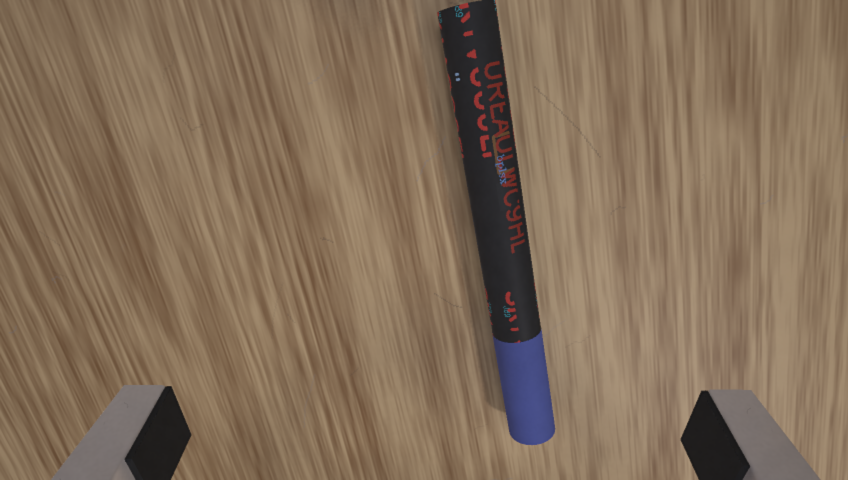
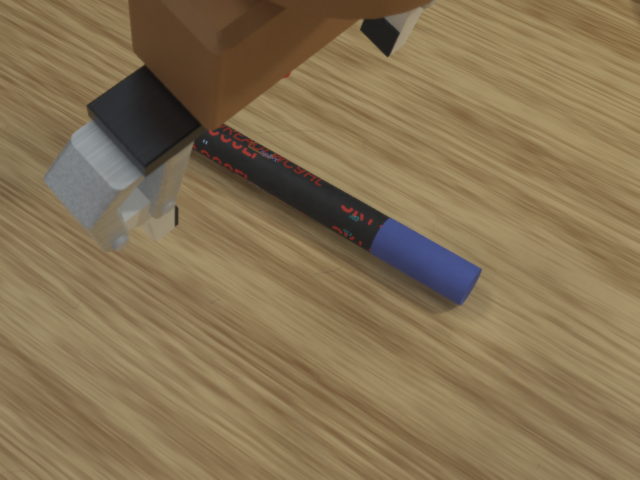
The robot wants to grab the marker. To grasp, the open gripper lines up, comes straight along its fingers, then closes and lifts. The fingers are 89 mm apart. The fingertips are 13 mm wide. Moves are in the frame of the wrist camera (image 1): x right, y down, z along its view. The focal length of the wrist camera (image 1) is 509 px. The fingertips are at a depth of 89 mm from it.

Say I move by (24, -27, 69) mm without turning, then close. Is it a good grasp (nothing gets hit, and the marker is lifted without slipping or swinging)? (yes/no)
yes
